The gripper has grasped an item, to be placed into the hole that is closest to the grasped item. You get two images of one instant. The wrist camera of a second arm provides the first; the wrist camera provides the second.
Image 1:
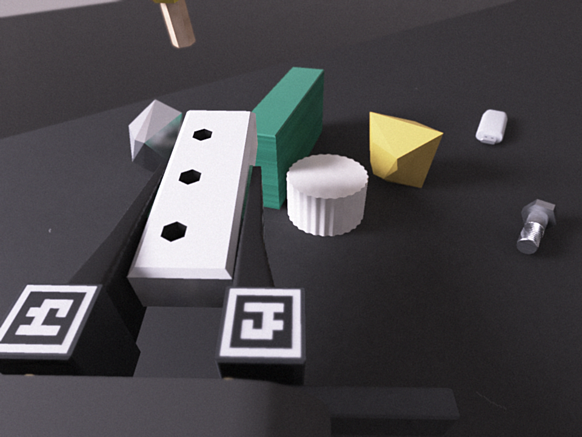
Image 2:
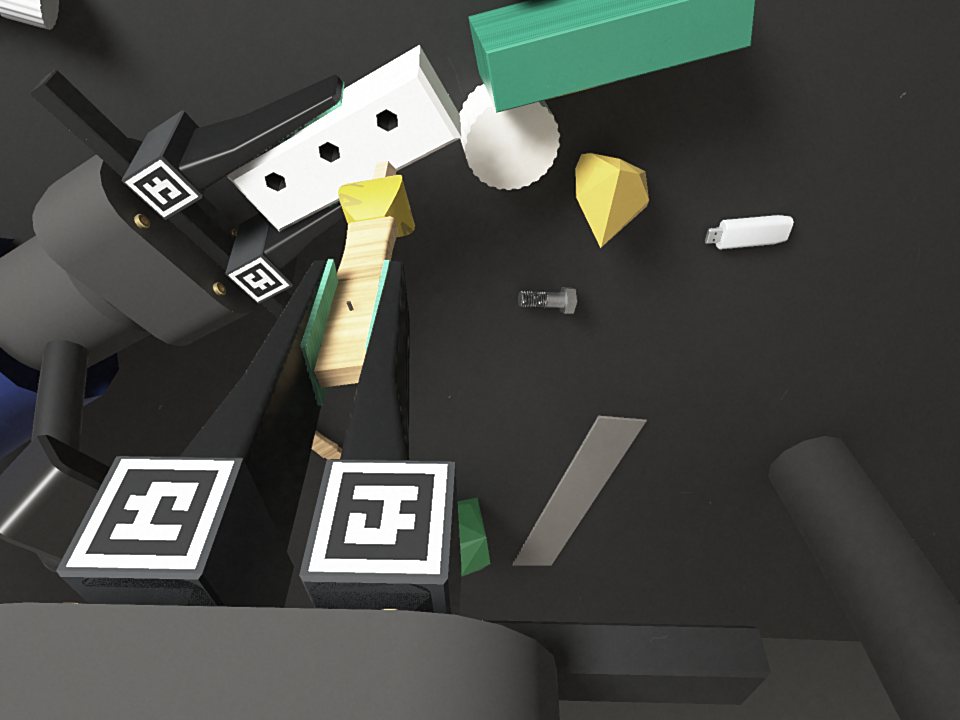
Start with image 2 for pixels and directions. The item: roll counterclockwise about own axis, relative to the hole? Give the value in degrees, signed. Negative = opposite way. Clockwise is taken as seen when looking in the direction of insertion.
-18
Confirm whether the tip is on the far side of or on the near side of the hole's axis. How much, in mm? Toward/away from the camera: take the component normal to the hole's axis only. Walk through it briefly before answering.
Image 2: tip at (385, 170), hole at (387, 120)
Image 1: tip at (184, 43), hole at (202, 134)
Let g be the gap along the axis, d the offset away from image 2's camera, and s the offset to the right in image 2
s ≈ 0.9 mm
In image 2 it looks 12.8 mm out along the axis: 0.47 g + 0.88 d = 12.8
In image 1 it looks 25.9 mm out along the axis: 0.83 g - 0.46 d + 0.32 s = 25.9
Solving: g = 30.0 mm, d = -1.5 mm
So: near side, 1.5 mm
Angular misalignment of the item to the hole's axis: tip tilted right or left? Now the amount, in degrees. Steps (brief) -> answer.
Tip at (385, 170)
50 mm back along its center line: (363, 276)
If it were straight, that would be at (372, 294)
The difference has a component of 11.2 px left
At about 4.69 px/mm, that's 11.2 / 4.69 = 2.4 mm
Its tail end leans asin(2.4 / 50) = 3° that way, so its tip points right
So: right, 3 degrees
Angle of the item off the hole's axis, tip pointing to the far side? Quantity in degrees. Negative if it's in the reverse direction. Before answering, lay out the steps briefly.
If it were straight, the item would be seen about 32° from end-on
It's seen about 27° from end-on
Its tail end leans 32 - 27 = 5° to the near side, so its tip points to the far side
So: 5
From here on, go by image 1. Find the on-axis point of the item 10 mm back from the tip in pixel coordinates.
(173, 5)
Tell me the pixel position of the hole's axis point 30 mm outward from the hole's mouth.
(185, 46)
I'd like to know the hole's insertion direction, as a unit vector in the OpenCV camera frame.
[-0.01, 0.68, 0.74]
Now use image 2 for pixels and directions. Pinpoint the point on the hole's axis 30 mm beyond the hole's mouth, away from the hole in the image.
(381, 174)
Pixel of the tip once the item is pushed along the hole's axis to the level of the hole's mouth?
(390, 116)
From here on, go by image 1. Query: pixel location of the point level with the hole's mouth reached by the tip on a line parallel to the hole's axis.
(201, 131)
